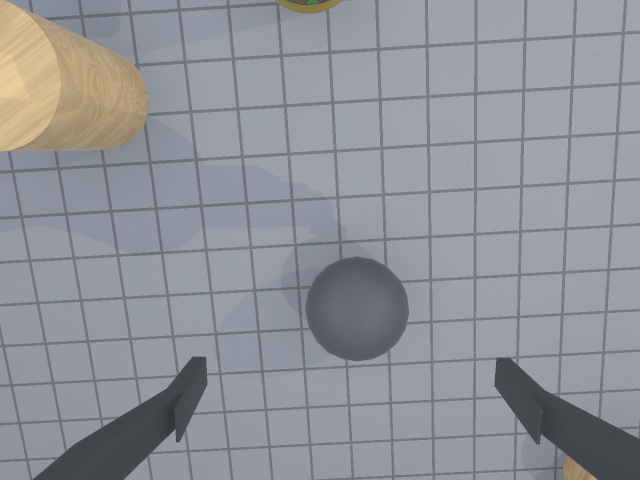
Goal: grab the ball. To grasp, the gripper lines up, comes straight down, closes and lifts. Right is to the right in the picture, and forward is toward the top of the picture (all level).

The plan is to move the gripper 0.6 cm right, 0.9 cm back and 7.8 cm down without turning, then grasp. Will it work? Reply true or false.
true

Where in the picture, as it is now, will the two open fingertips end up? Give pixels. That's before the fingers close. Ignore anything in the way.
[258, 313] and [449, 314]

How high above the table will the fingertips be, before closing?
3.2 cm

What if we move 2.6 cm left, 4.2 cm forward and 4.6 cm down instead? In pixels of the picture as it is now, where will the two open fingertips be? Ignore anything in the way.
[165, 223] and [398, 223]

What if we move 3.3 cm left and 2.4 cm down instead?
[136, 341] and [386, 342]
